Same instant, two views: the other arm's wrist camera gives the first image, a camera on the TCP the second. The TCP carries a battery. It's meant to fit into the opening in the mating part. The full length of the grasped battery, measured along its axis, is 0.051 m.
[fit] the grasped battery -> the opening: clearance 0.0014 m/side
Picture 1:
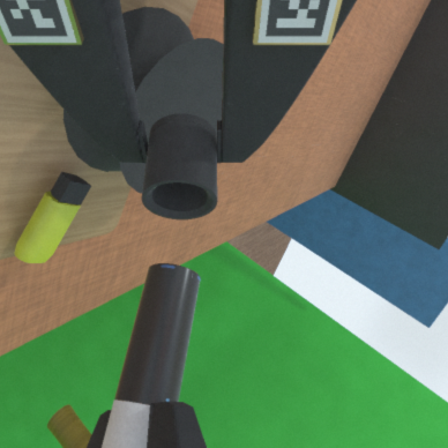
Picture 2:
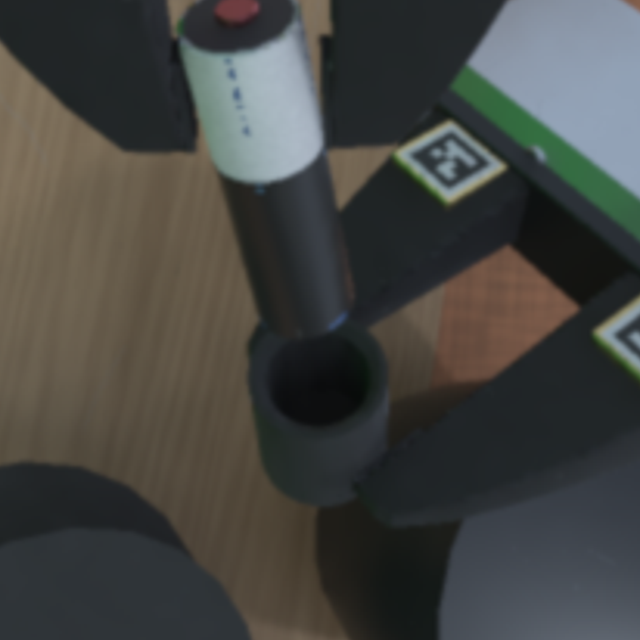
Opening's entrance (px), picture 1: (179, 201)
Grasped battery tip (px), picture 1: (174, 272)
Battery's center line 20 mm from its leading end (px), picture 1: (157, 352)
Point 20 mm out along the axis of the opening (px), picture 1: (175, 264)
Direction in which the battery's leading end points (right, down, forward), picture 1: [0.15, -0.81, 0.57]
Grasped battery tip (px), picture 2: (304, 300)
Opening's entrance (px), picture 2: (318, 372)
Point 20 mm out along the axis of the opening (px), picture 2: (313, 304)
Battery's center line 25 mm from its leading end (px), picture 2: (275, 176)
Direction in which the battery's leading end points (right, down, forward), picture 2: [0.13, 0.74, 0.66]
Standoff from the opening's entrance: 22 mm
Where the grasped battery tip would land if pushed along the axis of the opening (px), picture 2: (310, 375)
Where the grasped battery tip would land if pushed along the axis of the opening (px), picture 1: (178, 203)
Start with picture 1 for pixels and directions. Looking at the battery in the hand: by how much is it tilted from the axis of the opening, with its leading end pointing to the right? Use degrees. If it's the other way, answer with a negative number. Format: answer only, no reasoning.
9
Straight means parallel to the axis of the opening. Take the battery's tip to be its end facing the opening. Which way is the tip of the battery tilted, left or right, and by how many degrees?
Right, 9 degrees
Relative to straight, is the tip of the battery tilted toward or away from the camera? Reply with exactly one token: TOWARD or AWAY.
TOWARD
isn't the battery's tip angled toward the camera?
yes
